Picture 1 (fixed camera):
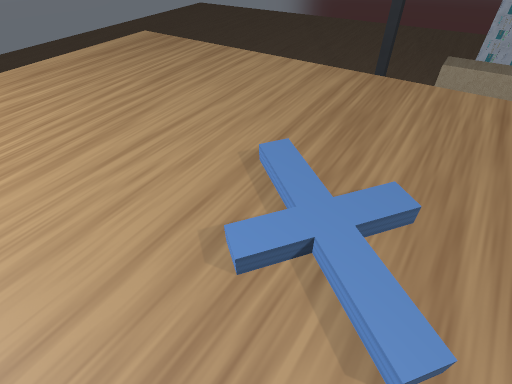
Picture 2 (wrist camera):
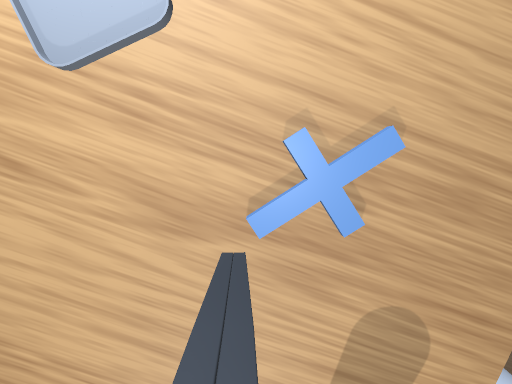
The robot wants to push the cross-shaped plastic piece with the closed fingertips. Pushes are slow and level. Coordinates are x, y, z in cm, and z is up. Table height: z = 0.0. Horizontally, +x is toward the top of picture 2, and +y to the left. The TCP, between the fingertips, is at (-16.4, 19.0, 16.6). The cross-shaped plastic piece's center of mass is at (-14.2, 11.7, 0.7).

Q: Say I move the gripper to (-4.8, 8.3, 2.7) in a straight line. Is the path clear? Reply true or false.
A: true
